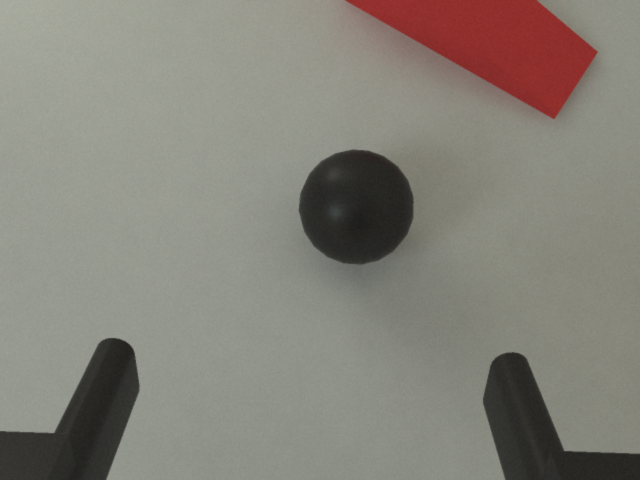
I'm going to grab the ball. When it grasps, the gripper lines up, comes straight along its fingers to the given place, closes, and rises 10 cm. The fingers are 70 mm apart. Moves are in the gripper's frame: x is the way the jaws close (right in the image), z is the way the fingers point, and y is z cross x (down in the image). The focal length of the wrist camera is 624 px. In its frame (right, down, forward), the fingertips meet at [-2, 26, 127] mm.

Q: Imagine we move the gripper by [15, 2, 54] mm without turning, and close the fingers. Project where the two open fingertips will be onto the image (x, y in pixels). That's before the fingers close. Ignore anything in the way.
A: [244, 240] and [495, 249]

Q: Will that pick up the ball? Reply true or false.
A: false

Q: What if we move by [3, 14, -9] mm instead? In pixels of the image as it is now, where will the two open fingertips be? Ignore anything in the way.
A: [149, 446] and [496, 458]

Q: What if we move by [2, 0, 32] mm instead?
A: [180, 277] and [464, 288]

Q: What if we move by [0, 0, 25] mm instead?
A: [168, 292] and [461, 302]
